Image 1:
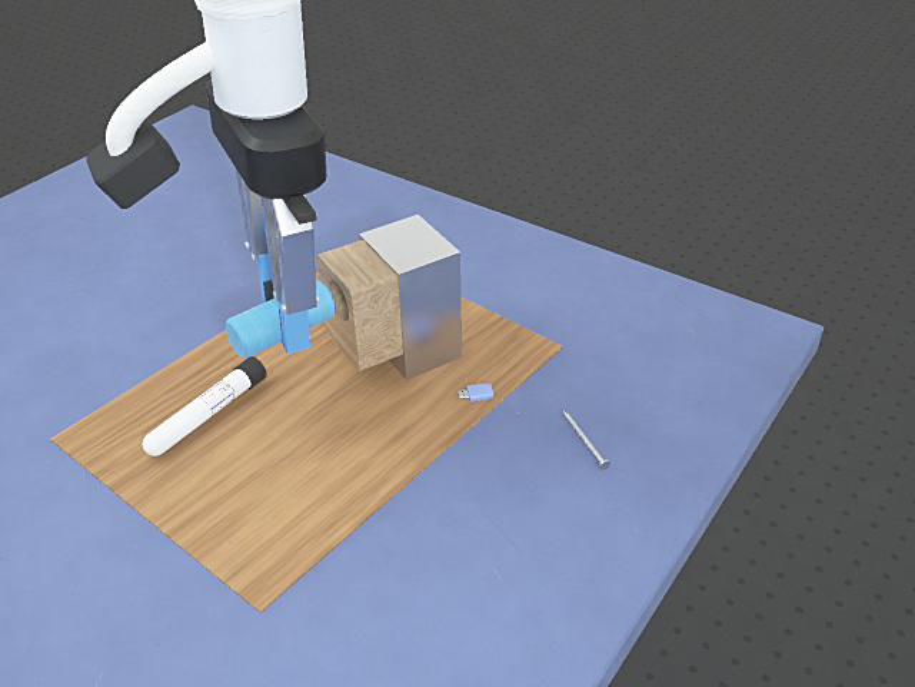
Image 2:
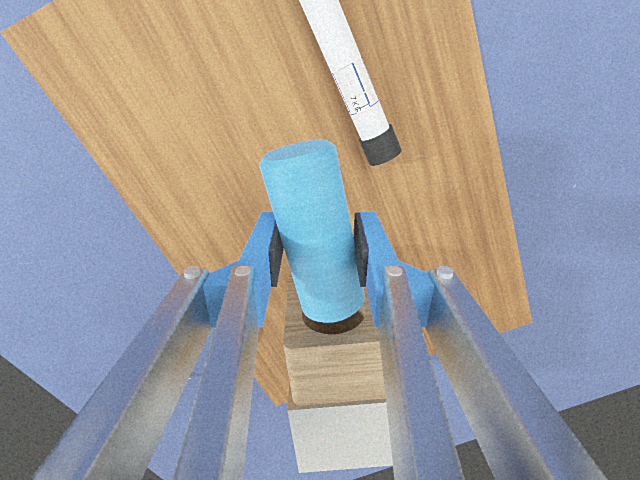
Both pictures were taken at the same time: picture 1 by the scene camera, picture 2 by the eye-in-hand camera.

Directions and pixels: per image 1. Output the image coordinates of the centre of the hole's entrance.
(339, 300)
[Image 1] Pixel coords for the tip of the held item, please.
(325, 297)
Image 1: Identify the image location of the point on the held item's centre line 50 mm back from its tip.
(262, 327)
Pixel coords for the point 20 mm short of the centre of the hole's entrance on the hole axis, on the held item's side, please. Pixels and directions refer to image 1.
(312, 310)
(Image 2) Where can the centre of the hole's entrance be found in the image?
(333, 311)
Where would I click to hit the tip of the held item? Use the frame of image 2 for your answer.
(333, 303)
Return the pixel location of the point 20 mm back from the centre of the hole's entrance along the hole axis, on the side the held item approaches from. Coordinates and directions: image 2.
(330, 276)
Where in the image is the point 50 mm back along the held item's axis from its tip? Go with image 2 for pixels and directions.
(308, 201)
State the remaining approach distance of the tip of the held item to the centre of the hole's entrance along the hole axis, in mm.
9.3 mm
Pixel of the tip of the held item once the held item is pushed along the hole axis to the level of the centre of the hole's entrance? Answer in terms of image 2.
(335, 319)
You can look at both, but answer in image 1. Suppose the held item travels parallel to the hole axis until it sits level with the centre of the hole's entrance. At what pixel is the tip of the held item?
(338, 293)
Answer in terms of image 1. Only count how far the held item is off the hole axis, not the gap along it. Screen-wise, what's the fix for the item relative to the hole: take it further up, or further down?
Take it further down on the screen.
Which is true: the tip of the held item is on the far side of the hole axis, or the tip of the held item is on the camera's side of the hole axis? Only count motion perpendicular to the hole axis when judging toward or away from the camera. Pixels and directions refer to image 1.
camera's side
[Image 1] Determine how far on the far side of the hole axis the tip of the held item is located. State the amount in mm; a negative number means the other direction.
-3.2
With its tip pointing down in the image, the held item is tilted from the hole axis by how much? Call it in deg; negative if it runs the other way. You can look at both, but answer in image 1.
-5
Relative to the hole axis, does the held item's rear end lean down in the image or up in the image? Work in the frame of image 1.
down
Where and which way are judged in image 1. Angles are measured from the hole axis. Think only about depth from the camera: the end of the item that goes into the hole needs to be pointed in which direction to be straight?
Toward the camera
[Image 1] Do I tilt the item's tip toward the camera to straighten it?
Yes.
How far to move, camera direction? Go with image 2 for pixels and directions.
5.8 mm away from the camera.
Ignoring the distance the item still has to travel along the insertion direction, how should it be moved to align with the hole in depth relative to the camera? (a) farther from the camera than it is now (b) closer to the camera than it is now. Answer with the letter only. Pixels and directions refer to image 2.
a
